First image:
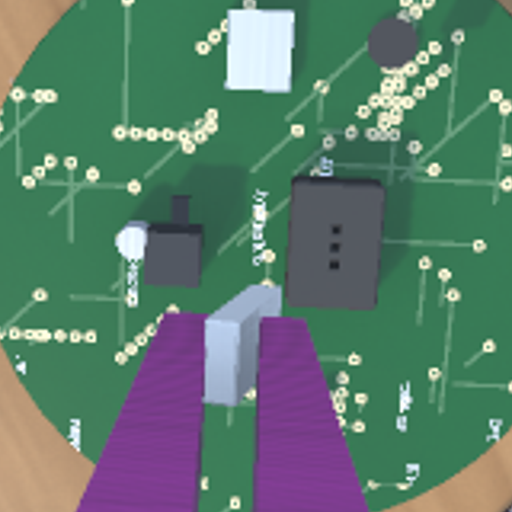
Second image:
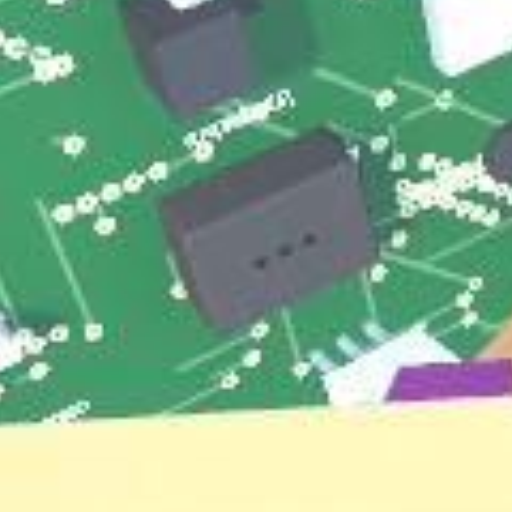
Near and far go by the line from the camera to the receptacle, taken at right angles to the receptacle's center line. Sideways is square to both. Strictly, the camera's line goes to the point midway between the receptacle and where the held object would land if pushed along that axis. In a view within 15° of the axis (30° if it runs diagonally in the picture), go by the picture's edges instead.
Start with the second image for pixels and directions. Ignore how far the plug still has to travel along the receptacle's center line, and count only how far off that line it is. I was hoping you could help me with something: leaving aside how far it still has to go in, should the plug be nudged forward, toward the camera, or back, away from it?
back
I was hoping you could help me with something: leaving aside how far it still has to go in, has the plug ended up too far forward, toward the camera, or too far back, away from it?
forward
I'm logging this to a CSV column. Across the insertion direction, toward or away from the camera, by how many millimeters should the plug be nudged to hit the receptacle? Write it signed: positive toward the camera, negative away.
-10
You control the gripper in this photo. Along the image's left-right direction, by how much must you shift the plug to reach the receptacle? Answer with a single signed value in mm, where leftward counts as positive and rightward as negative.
-1 mm
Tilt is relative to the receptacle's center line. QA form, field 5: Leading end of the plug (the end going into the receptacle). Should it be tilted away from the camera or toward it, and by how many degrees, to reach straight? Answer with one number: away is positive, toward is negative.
-11.7°
